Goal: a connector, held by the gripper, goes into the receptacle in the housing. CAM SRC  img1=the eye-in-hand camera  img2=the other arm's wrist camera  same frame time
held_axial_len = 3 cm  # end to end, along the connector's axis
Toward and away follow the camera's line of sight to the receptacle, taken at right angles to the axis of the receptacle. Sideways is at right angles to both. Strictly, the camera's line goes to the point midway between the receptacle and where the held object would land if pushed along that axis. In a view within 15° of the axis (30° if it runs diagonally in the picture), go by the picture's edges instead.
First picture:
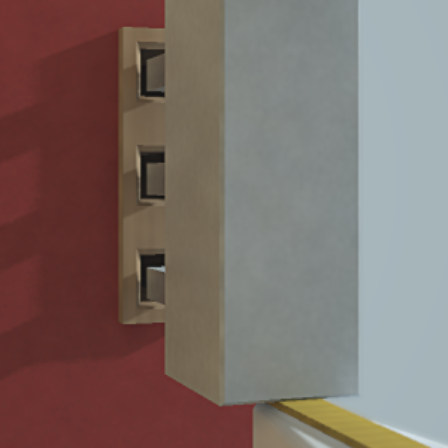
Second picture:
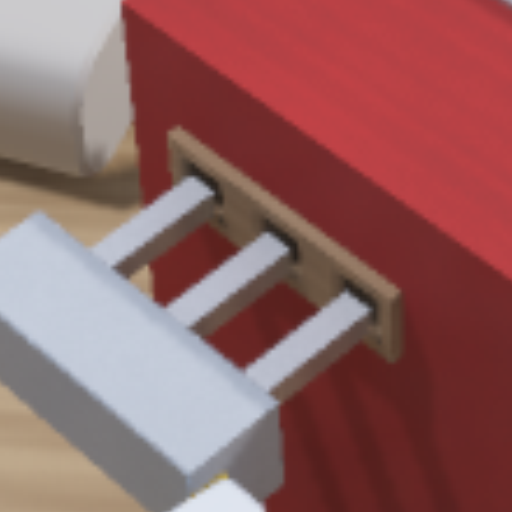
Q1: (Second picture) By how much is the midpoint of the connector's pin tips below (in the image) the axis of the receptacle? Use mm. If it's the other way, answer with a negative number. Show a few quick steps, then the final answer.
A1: Leading end at (279, 252), receptacle at (277, 246)
Gap along the axis ≈ 0.2 mm
Pushed straight in, it lands at (280, 251)
Its miss has a component of 5.7 px down in the image
Scale that way ≈ 9.35 px/mm
Offset = 5.7 / 9.35 = 0.6 mm
Answer: +0.6
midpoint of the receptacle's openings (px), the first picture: (165, 175)
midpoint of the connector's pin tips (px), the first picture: (161, 179)
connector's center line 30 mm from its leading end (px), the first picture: (293, 179)
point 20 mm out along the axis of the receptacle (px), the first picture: (242, 174)
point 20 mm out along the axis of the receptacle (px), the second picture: (140, 350)
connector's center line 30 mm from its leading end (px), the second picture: (70, 410)
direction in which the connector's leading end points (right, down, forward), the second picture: [0.74, -0.47, 0.47]
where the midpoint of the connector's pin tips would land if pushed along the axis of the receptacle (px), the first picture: (161, 179)
